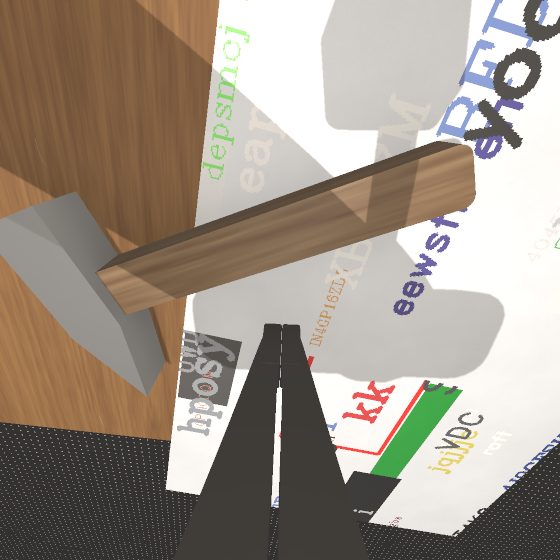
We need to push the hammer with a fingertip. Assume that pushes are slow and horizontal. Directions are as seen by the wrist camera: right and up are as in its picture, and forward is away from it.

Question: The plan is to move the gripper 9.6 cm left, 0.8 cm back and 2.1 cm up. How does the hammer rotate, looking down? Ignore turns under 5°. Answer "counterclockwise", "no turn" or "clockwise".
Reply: no turn

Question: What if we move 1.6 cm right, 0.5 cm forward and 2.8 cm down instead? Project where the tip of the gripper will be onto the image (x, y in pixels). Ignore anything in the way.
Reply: (309, 381)
